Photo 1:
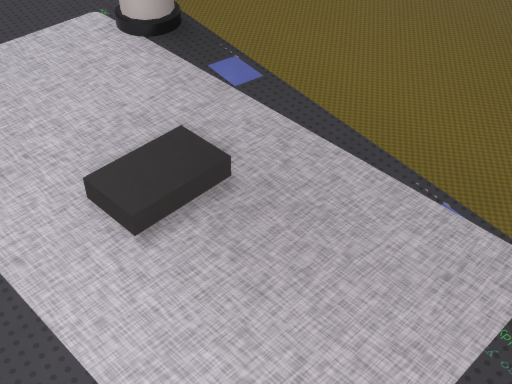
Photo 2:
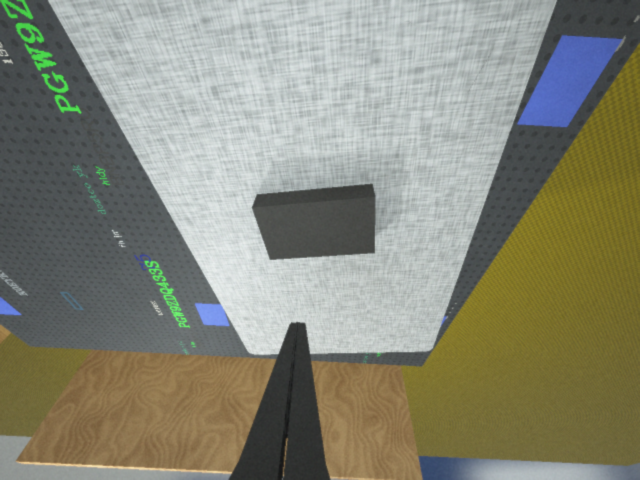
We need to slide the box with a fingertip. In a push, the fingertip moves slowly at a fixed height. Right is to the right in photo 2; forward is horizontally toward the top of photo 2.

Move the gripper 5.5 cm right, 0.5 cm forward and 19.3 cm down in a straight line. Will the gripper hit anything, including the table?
Yes
